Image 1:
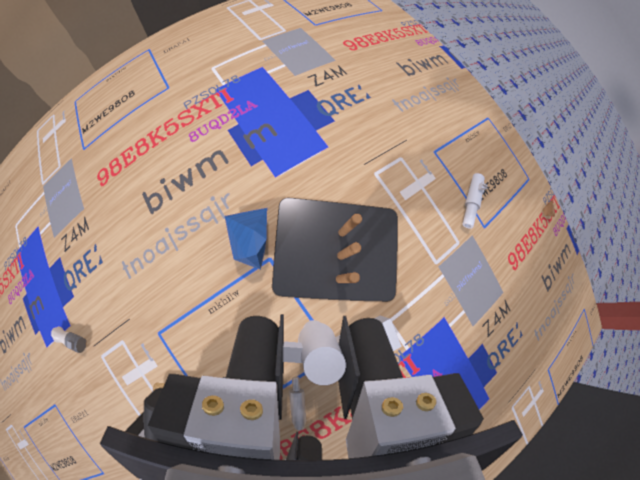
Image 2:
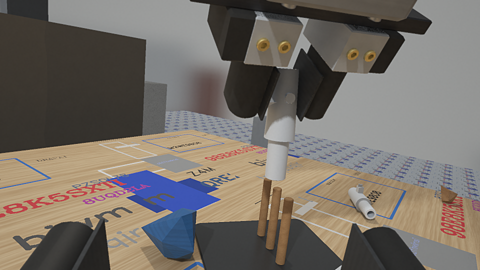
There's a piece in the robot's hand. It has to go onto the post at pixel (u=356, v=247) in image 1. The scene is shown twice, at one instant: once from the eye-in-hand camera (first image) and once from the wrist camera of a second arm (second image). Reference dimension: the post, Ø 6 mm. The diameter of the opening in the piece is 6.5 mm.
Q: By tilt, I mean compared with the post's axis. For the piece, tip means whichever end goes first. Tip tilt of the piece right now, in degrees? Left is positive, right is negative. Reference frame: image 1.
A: -2°
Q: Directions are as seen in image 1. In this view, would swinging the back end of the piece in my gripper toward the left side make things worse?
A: Yes
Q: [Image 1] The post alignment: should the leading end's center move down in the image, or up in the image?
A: Up
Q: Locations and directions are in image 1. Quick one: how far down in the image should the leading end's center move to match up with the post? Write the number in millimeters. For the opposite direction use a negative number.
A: -43.0
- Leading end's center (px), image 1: (313, 330)
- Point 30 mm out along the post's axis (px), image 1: (372, 239)
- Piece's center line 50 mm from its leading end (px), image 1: (323, 363)
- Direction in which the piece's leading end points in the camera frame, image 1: [-0.07, 0.14, 0.99]
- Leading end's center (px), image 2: (275, 177)
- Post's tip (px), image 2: (277, 188)
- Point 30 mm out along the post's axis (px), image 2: (283, 144)
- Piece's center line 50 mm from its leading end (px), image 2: (285, 75)
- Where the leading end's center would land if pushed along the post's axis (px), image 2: (269, 221)
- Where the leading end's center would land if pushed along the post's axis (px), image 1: (309, 323)
